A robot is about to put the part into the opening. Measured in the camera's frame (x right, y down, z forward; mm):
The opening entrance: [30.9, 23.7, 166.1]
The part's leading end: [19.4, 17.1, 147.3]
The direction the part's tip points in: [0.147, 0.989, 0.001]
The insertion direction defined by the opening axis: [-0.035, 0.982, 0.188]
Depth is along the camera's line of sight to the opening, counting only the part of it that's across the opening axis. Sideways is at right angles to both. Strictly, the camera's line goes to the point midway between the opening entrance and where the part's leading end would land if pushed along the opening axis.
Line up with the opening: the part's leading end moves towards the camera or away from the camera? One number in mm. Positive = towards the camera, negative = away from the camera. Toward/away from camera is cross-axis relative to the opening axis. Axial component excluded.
-19.0
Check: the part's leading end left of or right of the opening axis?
Left
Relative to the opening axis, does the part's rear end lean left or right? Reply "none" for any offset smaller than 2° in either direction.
Left
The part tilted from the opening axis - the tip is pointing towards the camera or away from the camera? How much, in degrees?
8.8° towards
